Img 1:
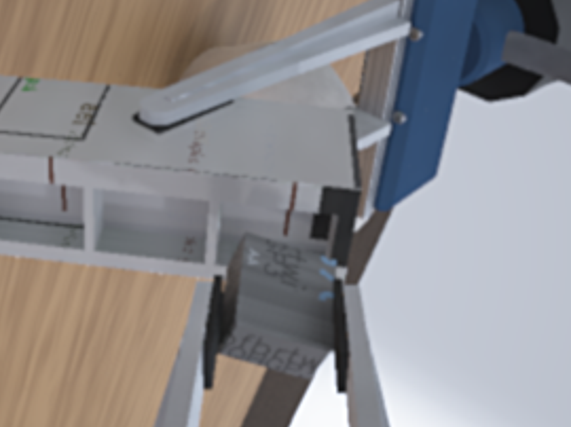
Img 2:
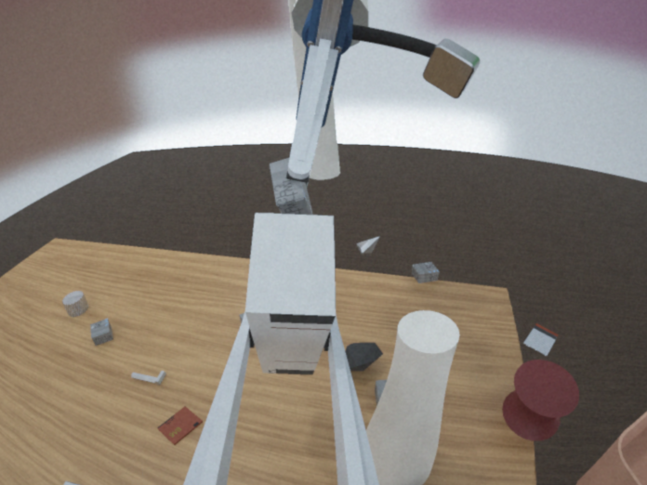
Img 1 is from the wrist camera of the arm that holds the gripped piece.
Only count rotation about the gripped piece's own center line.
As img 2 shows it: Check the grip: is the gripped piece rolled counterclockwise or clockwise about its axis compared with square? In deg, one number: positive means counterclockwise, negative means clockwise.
21

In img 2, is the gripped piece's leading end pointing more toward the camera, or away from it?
toward

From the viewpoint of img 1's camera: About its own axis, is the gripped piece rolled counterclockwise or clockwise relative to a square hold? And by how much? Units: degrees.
clockwise, 21°

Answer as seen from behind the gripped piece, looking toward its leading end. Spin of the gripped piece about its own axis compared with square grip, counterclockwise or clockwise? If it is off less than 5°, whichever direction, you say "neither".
clockwise
